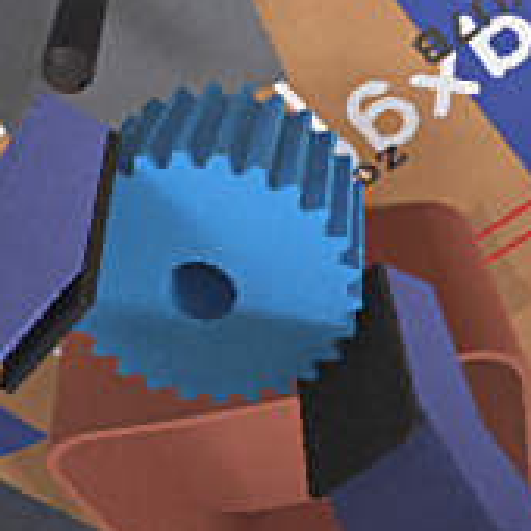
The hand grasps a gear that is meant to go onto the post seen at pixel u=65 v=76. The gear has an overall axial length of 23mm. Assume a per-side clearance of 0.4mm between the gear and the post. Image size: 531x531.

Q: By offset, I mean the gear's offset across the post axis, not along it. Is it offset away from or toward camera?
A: Away
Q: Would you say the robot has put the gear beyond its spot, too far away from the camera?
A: Yes
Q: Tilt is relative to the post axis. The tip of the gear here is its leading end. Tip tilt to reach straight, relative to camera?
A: 9.7° toward the camera.
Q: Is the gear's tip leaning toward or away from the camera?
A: It's leaning away from the camera.
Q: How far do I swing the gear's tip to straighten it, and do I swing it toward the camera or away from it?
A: 9.7°, toward the camera
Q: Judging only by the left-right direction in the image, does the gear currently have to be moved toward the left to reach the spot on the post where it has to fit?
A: Yes
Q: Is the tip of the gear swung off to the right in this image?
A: Yes.
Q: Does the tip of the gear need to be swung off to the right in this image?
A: No.
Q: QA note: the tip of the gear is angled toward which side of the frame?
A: Right
